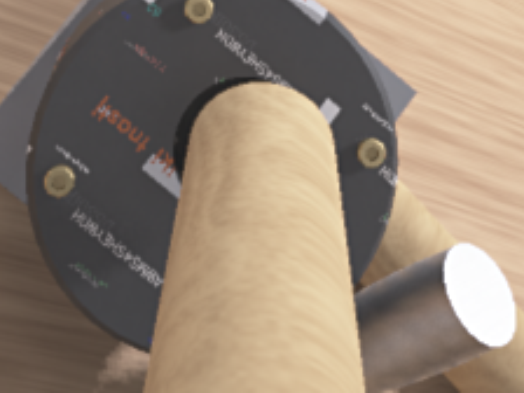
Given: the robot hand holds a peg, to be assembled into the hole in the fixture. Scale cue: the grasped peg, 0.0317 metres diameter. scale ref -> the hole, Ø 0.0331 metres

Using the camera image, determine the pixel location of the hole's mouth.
[243, 149]
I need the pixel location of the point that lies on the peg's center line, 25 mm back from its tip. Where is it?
[259, 215]
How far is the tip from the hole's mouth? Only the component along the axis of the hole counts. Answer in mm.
12 mm
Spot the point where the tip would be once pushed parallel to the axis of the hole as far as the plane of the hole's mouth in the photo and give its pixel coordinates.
[252, 132]
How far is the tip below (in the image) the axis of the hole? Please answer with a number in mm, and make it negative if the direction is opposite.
-4
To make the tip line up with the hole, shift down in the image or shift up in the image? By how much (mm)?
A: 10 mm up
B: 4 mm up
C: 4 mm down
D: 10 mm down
C
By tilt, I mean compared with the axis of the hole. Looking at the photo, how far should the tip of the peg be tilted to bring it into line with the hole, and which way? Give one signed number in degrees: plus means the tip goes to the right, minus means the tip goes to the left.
-11°
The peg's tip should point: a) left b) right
a
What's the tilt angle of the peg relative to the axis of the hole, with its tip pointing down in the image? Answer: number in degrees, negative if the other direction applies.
-16
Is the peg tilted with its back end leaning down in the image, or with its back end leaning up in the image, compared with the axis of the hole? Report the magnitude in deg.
down, 16 degrees
